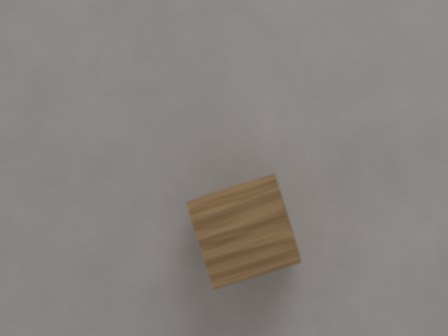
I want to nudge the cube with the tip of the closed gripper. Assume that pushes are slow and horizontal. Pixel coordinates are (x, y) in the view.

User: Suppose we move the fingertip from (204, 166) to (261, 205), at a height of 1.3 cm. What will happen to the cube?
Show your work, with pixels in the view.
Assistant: In the view, it goes mostly right.
The center of mass is at (246, 227).
The push's line passes above the center of mass.
Pushing right, above the center of mass, turns it clockwise.
Answer: It slides, and turns clockwise by about 20° (seen from above).
